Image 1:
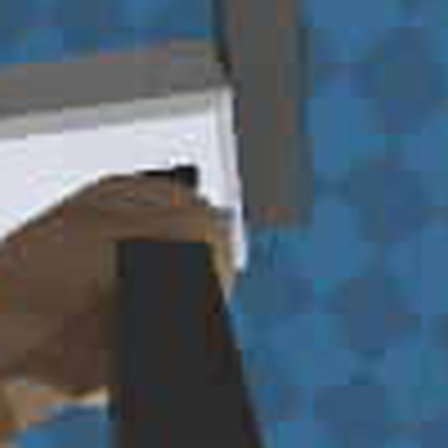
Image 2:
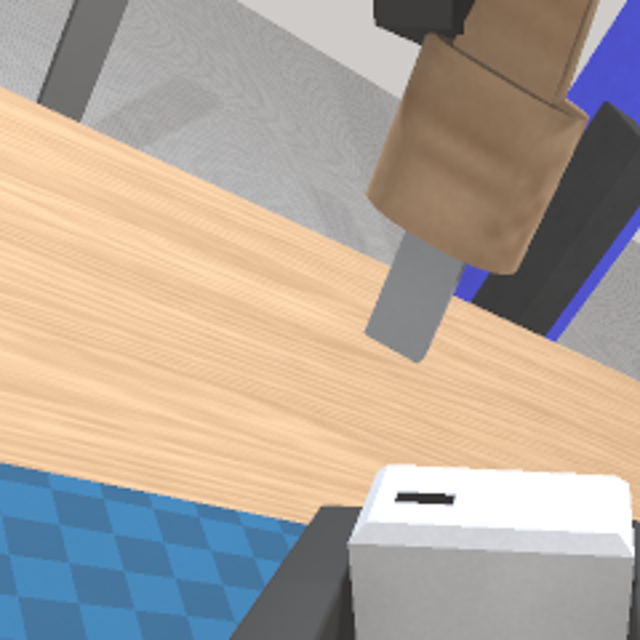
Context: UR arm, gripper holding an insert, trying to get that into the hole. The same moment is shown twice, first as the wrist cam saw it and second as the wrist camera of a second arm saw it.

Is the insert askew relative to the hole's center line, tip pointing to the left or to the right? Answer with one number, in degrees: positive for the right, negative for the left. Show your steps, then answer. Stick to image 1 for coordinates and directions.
Tip at [202, 217]
30 mm back along its center line: [54, 328]
If it were straight, that would be at [226, 315]
The difference has a component of 171.0 px to the left
At about 13.71 px/mm, that's 171.0 / 13.71 = 12.5 mm
Its back end leans asin(12.5 / 30) = 25° that way, so its tip points to the right
Answer: 25
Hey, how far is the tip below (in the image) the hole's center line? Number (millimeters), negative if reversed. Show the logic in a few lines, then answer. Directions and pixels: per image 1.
Tip at [202, 217], hole at [165, 181]
Gap along the axis ≈ 17.1 mm
Pushed straight in, it lands at [191, 175]
Its miss has a component of 5.9 px toward the top of the picture
Scale that way ≈ 10.19 px/mm
Offset = 5.9 / 10.19 = 0.6 mm
Answer: -0.6
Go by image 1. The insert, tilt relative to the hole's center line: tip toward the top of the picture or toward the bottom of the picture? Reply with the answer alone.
Up
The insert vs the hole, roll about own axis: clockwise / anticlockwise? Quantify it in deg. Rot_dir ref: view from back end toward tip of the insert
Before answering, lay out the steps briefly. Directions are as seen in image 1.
Across its tip, its midline runs from [201, 229] to [202, 204]
Matched to the hole, that would run from [203, 229] to [200, 204]
So it's rolled about 8° clockwise
Answer: 8° clockwise
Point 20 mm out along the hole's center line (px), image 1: [174, 231]
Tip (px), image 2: [394, 346]
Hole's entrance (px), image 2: [425, 498]
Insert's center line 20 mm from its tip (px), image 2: [475, 156]
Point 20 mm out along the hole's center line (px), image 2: [418, 318]
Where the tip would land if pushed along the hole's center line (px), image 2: [401, 498]
